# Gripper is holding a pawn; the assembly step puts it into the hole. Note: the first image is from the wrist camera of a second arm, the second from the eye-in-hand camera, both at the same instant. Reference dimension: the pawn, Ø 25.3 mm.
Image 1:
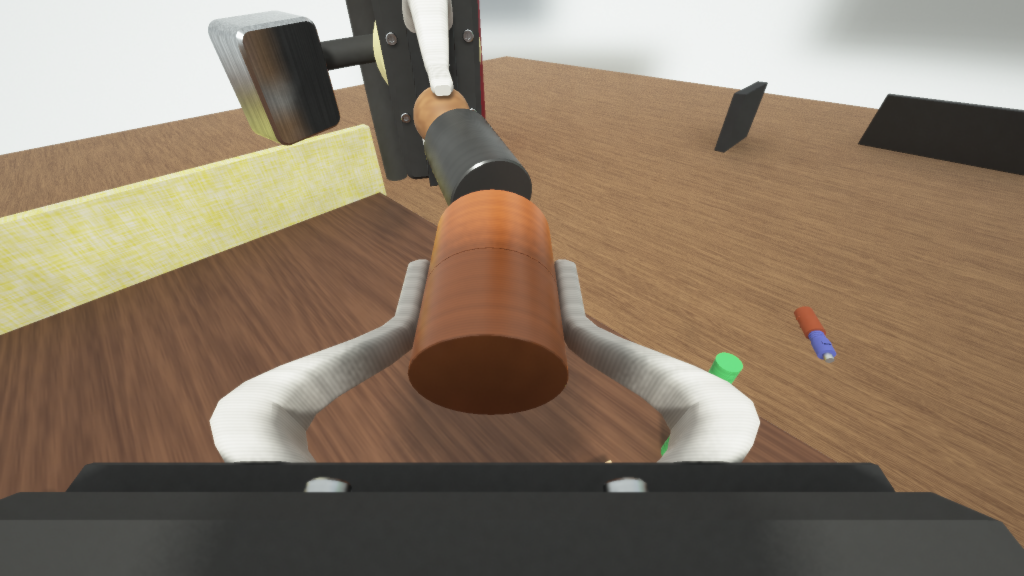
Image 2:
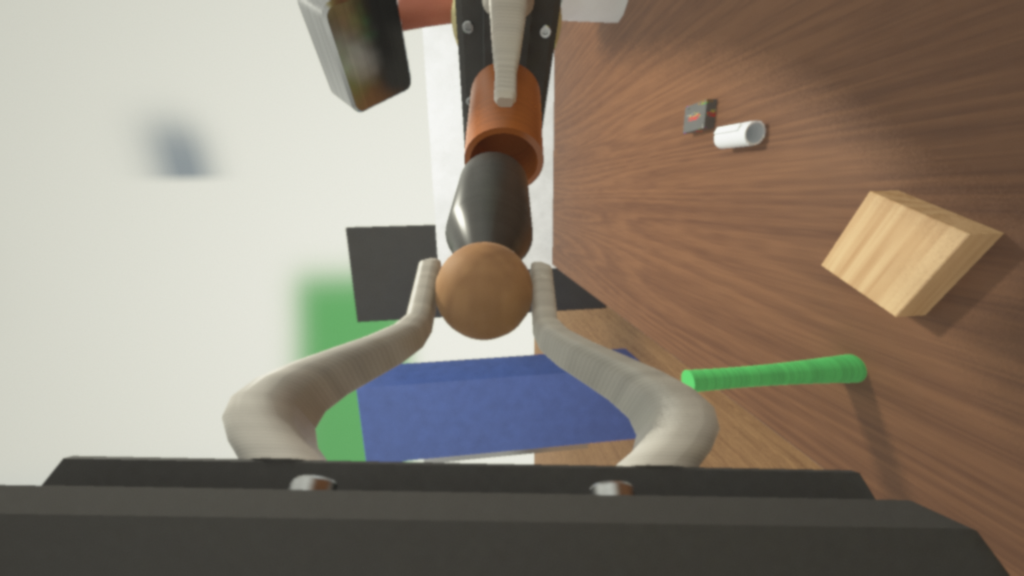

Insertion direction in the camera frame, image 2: [0.02, -0.86, 0.52]
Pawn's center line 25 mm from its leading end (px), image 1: (468, 160)
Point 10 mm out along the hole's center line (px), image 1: (494, 217)
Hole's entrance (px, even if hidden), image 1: (493, 238)
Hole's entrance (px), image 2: (503, 163)
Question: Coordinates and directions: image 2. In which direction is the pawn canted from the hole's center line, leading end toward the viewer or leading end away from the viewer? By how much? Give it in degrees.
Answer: Away, 21 deg
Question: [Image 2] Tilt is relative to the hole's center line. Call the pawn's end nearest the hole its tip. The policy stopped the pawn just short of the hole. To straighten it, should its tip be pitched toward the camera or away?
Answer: Its tip should be pitched toward the camera.
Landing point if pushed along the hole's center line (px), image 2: (494, 161)
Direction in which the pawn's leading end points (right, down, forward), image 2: [0.01, -0.62, 0.79]
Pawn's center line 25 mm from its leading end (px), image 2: (490, 218)
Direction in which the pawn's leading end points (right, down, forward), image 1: [0.35, 0.69, -0.63]
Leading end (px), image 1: (493, 200)
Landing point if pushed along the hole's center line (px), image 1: (491, 228)
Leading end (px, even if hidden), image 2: (493, 186)
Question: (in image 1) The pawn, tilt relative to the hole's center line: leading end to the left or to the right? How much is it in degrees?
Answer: Right, 21 deg
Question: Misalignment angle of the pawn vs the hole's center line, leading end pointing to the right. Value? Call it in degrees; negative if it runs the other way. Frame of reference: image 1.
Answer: 21
